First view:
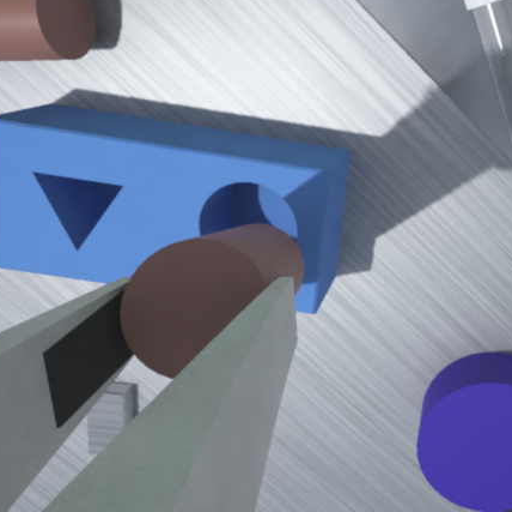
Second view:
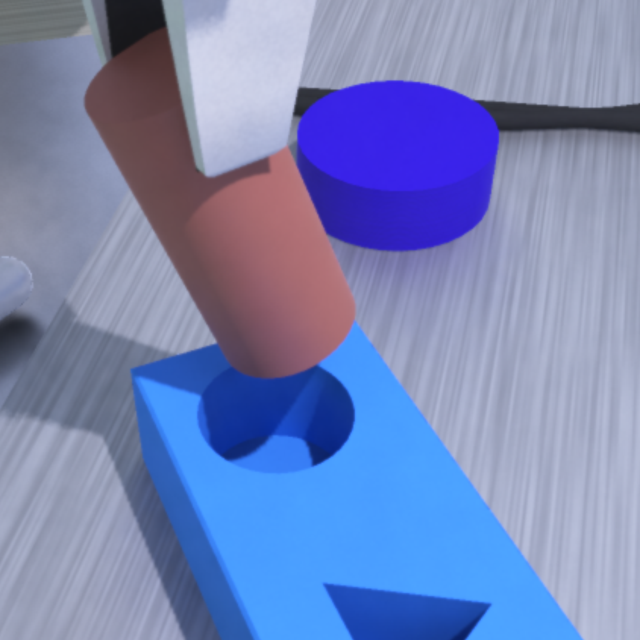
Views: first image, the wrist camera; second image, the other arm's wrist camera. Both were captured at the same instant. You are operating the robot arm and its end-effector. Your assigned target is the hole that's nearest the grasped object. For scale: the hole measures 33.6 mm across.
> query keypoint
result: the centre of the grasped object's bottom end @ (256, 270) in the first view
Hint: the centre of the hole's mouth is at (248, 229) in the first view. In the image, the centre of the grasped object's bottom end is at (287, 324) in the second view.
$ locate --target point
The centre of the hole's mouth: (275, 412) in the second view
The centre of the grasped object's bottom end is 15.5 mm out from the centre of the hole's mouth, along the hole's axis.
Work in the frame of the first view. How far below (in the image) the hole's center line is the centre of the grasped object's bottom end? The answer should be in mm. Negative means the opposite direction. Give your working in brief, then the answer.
Leading end at (256, 270), hole at (248, 229)
Gap along the axis ≈ 15.5 mm
Pushed straight in, it lands at (272, 251)
Its miss has a component of 22.3 px down in the image
Scale that way ≈ 2.76 px/mm
Offset = 22.3 / 2.76 = 8.1 mm
So: 8.1
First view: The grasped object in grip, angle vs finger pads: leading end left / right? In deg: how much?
10 deg left
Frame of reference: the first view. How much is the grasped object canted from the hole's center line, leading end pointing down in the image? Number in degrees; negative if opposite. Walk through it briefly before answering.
Leading end at (256, 270)
50 mm back along its center line: (215, 296)
If it were straight, that would be at (180, 358)
The difference has a component of 55.4 px up in the image
At about 3.85 px/mm, that's 55.4 / 3.85 = 14.4 mm
Its back end leans asin(14.4 / 50) = 17° that way, so its leading end points down in the image
So: 17
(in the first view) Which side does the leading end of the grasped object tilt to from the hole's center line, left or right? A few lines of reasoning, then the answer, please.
Leading end at (256, 270)
50 mm back along its center line: (215, 296)
If it were straight, that would be at (180, 358)
The difference has a component of 36.1 px right
At about 4.2 px/mm, that's 36.1 / 4.2 = 8.6 mm
Its back end leans asin(8.6 / 50) = 10° that way, so its leading end points left
So: left
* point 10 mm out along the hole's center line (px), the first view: (236, 240)
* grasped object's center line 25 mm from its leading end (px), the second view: (244, 238)
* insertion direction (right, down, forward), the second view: [0.08, 0.73, 0.68]
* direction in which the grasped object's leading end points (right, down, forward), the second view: [0.41, 0.68, 0.61]
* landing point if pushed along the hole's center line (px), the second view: (287, 375)
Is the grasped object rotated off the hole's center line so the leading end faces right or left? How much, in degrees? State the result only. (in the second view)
20 deg right
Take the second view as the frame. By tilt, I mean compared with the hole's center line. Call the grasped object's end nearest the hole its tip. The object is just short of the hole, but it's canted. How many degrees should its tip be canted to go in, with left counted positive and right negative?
+20°
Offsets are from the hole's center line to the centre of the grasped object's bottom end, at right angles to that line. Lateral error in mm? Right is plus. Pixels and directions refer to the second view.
2.7 mm
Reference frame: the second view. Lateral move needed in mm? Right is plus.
-2.7 mm
